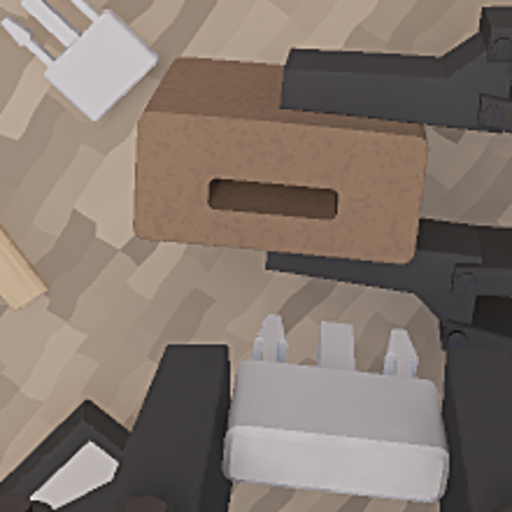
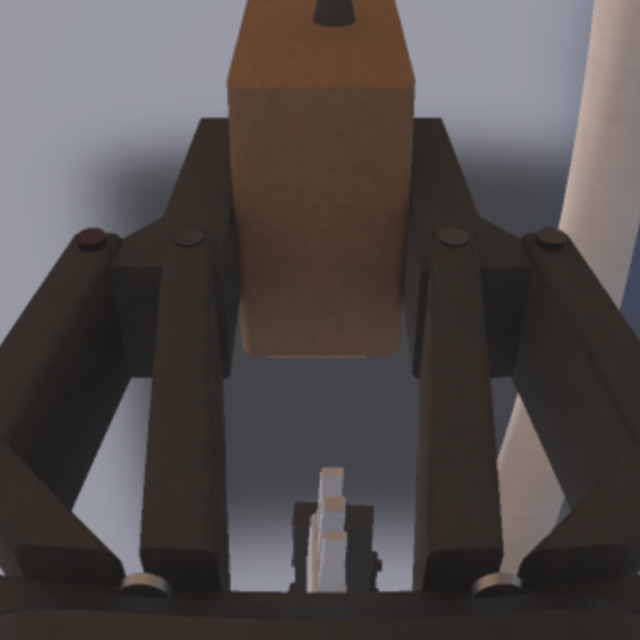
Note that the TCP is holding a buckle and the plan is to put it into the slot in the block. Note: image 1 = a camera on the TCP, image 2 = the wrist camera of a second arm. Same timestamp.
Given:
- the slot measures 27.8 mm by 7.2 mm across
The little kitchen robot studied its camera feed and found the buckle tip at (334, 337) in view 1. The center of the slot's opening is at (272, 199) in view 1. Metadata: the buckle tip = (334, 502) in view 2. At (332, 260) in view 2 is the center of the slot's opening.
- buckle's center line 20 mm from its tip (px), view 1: (335, 387)
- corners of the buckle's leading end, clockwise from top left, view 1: (265, 313), (407, 330), (402, 360), (262, 344)
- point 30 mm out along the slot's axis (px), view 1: (264, 251)
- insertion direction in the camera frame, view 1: [0.02, -0.51, 0.86]
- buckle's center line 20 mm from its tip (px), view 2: (328, 550)
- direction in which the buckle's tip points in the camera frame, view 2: [0.06, -0.87, -0.49]
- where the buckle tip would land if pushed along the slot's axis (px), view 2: (336, 300)
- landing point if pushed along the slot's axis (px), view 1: (337, 208)
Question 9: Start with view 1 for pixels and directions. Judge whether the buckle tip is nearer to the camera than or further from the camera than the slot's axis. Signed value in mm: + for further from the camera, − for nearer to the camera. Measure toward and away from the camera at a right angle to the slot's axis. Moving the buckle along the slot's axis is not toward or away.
0.8
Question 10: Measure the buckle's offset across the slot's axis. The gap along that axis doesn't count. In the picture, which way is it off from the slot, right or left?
right
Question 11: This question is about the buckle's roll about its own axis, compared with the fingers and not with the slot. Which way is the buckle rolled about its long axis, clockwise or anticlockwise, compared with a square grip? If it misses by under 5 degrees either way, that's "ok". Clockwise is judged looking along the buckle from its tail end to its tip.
clockwise
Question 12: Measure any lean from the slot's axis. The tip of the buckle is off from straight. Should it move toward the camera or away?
toward
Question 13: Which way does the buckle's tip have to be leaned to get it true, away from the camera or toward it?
Toward
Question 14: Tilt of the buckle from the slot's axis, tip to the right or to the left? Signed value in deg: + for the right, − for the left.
0
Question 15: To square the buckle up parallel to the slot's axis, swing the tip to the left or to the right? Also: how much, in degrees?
0 degrees
